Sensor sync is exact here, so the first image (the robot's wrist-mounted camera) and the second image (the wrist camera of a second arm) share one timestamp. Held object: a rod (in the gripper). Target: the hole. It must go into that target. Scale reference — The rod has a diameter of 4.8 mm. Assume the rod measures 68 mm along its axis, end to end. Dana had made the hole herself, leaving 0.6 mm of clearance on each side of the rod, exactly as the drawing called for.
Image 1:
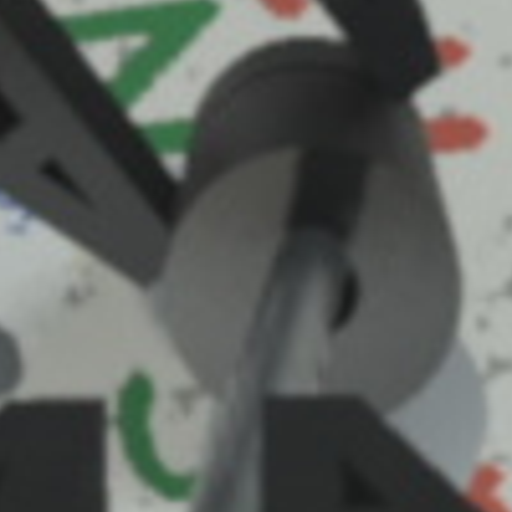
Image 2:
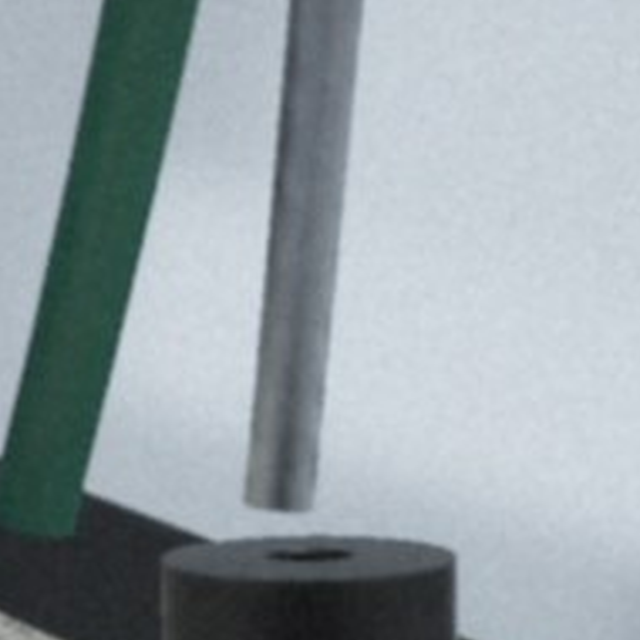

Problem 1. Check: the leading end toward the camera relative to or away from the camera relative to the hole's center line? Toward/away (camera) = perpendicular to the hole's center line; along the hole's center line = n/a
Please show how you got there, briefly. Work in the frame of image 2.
Image 2: leading end at (278, 506), hole at (310, 554)
Image 1: leading end at (311, 262), hole at (313, 292)
Let g be the gap along the axis, d the offset away from image 2's camera, and s the offset to the right in image 2
s ≈ -2.1 mm
In image 2 it looks 3.2 mm out along the axis: 0.99 g + 0.15 d = 3.2
In image 1 it looks -1.9 mm out along the axis: 0.35 g + 0.73 d + 0.58 s = -1.9
Solving: g = 3.6 mm, d = -2.7 mm
=> Toward

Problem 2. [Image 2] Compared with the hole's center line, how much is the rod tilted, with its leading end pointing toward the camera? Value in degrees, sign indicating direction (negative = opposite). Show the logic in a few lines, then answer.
If it were straight, the rod would be seen about 83° from end-on
It's seen about 80° from end-on
Its back end leans 83 - 80 = 3° toward the camera, so its leading end points away from the camera
=> -3

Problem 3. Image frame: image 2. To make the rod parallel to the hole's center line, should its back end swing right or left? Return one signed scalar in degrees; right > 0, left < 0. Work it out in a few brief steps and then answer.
Leading end at (278, 506)
30 mm back along its center line: (323, 36)
If it were straight, that would be at (274, 39)
The difference has a component of 48.9 px right
At about 15.83 px/mm, that's 48.9 / 15.83 = 3.1 mm
Its back end leans asin(3.1 / 30) = 6° that way, so its leading end points left
=> -6
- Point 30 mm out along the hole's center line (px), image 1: (321, 499)
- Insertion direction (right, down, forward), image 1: [0.01, -0.14, 0.99]
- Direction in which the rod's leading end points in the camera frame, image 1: [0.13, -0.16, 0.98]
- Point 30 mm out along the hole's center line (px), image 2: (306, 106)
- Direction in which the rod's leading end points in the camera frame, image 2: [-0.10, 0.98, 0.15]
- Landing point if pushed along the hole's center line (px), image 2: (279, 561)
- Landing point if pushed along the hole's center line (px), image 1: (311, 243)
